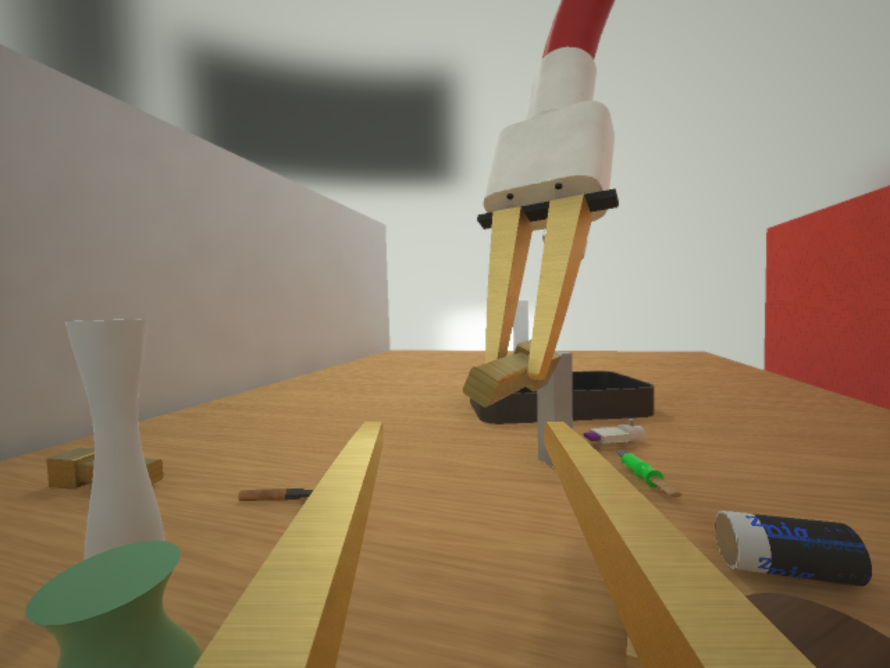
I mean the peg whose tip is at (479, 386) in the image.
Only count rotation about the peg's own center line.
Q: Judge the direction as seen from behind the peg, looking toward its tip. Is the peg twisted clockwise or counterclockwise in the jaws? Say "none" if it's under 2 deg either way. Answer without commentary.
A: counterclockwise
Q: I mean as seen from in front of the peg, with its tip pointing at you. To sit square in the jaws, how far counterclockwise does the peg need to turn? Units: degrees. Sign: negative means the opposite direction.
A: +27
